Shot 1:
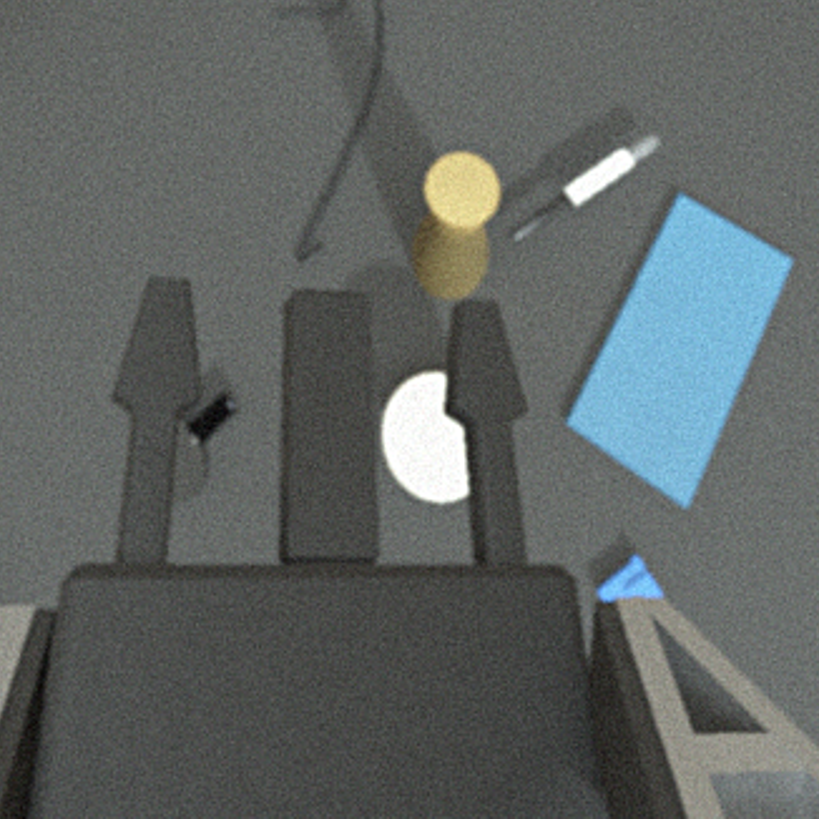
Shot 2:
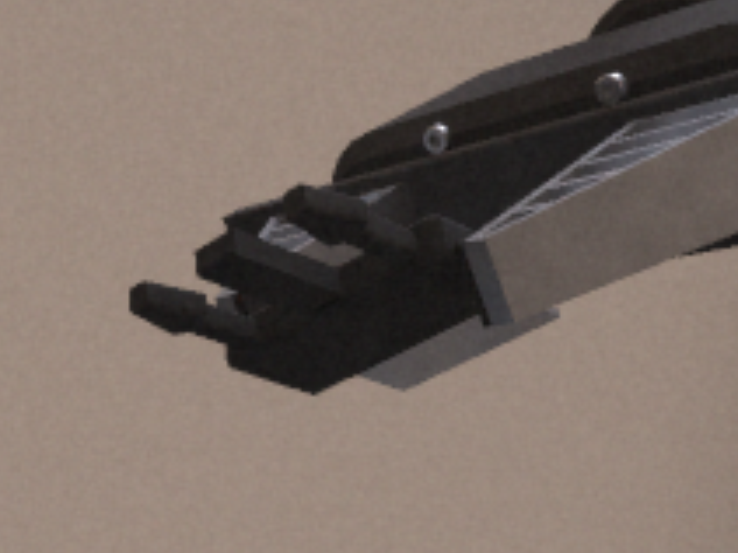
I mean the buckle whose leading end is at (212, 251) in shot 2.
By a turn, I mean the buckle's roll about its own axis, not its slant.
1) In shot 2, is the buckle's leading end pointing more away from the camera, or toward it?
toward

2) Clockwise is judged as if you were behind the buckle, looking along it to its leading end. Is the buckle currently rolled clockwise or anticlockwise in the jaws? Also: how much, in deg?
15 degrees clockwise

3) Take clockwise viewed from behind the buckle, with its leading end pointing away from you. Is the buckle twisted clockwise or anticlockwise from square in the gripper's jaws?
clockwise
